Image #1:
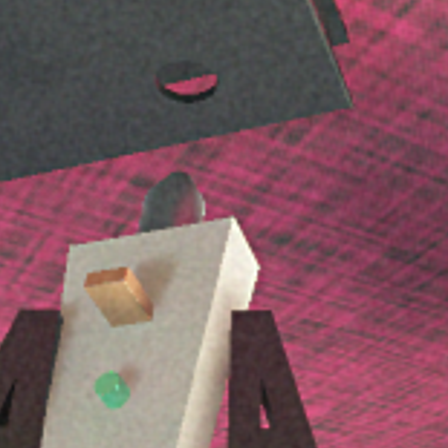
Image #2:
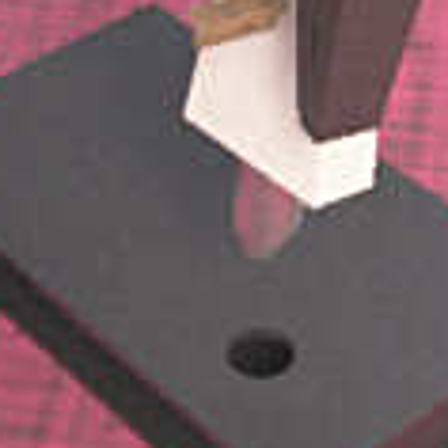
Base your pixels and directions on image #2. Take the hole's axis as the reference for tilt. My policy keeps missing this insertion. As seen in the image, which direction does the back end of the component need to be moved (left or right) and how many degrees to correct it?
Left, 8 degrees
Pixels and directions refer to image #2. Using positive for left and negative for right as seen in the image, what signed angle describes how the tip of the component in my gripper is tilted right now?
8°
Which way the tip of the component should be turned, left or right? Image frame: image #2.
It should be turned to the right.
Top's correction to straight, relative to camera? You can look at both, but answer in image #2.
8° toward the camera.
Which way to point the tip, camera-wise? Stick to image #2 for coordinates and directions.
Away from the camera.
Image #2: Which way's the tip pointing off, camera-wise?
Toward the camera.
